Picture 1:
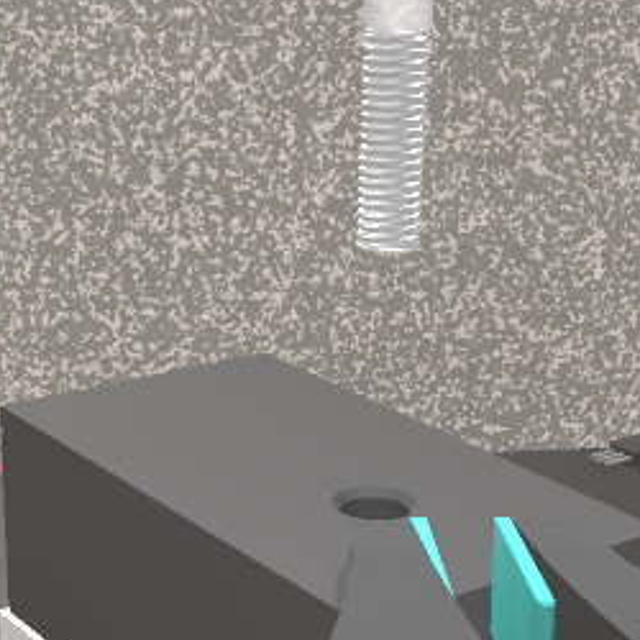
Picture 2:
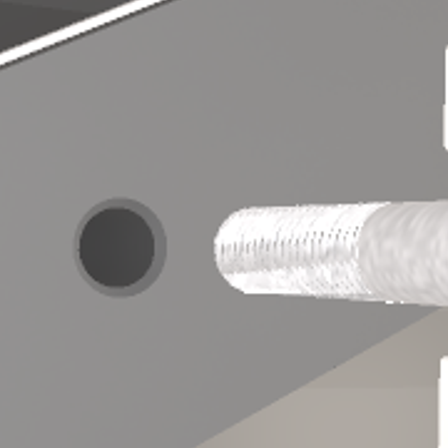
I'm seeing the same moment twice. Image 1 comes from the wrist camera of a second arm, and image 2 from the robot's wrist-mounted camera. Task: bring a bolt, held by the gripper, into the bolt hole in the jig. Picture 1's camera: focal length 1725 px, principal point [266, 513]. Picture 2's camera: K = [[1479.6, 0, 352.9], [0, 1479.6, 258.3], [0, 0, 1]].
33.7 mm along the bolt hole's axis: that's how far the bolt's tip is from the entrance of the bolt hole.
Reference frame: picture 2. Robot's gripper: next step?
It's lined up and straight, so guide it straight in.
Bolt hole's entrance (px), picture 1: [375, 503]
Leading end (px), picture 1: [387, 246]
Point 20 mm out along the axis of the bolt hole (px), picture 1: [382, 354]
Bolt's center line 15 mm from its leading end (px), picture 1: [393, 120]
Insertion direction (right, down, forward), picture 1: [-0.02, 0.92, 0.39]
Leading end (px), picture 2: [251, 249]
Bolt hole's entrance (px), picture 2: [120, 247]
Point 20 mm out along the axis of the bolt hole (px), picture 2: [194, 249]
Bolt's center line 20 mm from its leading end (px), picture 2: [362, 251]
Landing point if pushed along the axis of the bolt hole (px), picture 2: [117, 247]
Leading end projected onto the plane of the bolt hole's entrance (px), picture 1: [375, 504]
